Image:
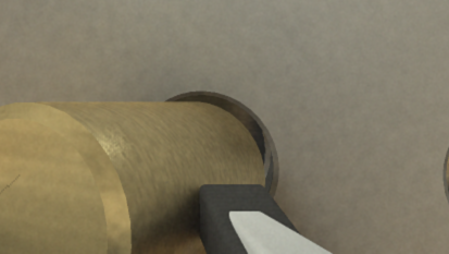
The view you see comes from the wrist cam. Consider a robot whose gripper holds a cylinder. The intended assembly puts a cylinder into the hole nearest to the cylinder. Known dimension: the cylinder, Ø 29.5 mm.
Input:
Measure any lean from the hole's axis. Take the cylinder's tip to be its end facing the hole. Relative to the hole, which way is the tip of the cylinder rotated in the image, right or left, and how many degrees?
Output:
Right, 18 degrees

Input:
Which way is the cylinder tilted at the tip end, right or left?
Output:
Right

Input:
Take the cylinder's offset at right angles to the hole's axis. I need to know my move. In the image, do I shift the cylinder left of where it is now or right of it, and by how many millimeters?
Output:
Right of it, 1.2 mm

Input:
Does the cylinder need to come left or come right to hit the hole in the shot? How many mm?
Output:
Right, 1.2 mm

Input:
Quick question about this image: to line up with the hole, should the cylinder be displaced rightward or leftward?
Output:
It should be displaced rightward.

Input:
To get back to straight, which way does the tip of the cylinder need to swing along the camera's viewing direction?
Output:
Toward the camera
